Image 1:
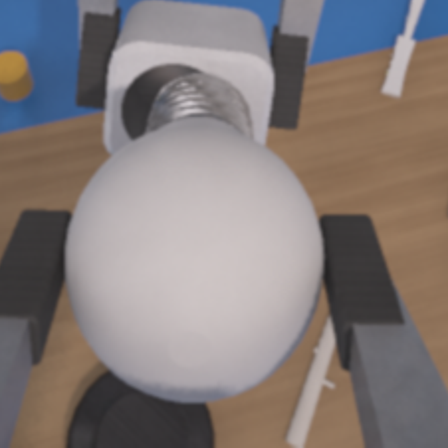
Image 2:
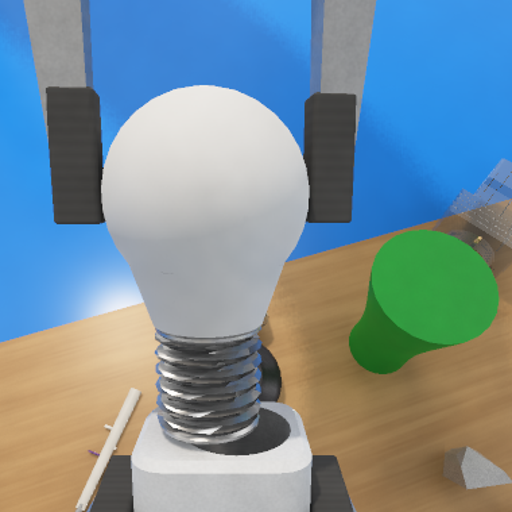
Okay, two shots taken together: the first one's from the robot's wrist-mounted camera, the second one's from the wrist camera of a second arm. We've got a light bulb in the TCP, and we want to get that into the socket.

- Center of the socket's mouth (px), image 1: x=173, y=112
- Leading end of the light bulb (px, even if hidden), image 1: x=200, y=118
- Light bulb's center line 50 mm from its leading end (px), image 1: x=195, y=238
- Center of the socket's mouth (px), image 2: x=236, y=427
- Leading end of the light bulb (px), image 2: x=209, y=420
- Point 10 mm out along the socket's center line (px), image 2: x=236, y=390
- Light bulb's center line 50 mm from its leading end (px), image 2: x=206, y=218
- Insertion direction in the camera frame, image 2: [0.00, 0.98, 0.22]
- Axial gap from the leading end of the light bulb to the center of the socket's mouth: 2 mm
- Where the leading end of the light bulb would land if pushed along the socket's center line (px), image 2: x=209, y=427
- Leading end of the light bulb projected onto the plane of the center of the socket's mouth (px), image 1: x=200, y=114
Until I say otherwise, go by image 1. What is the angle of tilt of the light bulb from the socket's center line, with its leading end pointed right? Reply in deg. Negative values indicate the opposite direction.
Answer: 0
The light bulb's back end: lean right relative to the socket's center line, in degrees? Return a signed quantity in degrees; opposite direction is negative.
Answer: 0
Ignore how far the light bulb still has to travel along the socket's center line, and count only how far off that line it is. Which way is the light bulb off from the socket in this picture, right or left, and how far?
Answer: Right, 7 mm
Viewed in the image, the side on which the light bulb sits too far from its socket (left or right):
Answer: Right
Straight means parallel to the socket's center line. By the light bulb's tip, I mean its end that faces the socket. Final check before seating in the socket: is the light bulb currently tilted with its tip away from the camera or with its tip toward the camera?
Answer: It is tilted with its tip 2° away from the camera.
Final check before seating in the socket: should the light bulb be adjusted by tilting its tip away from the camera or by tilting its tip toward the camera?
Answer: It should be adjusted by tilting its tip 2° toward the camera.
